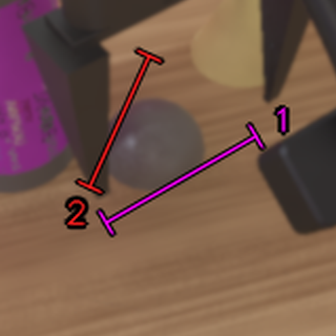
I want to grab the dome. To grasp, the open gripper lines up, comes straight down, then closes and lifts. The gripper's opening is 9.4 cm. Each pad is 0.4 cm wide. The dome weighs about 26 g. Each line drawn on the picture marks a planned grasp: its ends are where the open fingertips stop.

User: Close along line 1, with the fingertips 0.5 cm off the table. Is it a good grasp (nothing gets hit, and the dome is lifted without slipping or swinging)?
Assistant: No.
